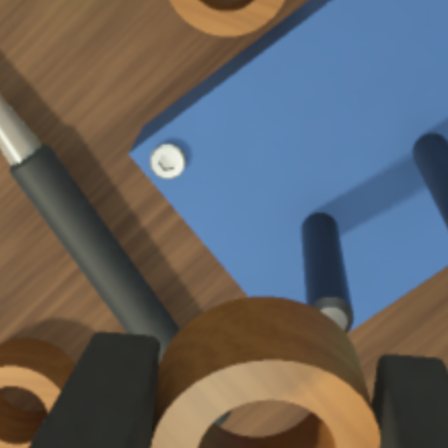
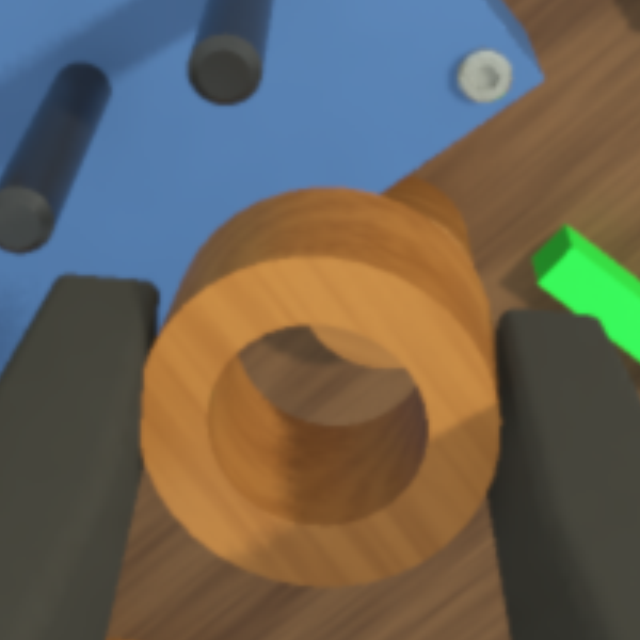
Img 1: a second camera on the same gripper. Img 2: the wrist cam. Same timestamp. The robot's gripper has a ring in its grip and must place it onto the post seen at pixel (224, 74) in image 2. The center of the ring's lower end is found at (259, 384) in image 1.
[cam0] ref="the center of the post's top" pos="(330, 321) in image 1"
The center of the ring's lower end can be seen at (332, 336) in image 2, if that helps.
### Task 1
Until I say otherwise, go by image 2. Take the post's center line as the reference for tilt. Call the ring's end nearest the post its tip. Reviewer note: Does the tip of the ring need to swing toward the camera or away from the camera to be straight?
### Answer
The tip needs to swing 3° toward the camera.
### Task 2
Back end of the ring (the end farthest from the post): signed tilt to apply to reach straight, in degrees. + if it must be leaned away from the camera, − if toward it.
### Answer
3°
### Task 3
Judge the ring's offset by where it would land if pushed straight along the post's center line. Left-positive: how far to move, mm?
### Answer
11.4 mm
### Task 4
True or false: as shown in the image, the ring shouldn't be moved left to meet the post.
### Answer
False
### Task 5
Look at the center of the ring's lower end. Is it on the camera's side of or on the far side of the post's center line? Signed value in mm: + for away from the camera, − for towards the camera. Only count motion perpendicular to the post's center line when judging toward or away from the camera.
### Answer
7.7
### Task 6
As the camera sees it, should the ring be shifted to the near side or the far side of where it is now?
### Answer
the near side
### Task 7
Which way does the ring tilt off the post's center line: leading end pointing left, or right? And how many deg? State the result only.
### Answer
Right, 5 deg
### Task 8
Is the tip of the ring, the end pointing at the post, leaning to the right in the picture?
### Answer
Yes
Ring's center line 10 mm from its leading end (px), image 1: (265, 442)
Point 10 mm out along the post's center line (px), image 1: (335, 355)
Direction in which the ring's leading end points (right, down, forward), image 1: [-0.08, -0.35, 0.93]
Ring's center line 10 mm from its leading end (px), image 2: (320, 406)
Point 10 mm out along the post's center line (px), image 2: (214, 114)
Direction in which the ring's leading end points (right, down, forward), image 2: [0.08, -0.22, 0.97]
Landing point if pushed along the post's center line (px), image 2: (333, 160)
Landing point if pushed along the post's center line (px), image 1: (263, 268)
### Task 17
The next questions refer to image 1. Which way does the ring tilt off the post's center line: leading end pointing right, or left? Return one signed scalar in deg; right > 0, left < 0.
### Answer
-4
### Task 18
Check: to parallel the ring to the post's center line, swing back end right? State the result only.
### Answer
No
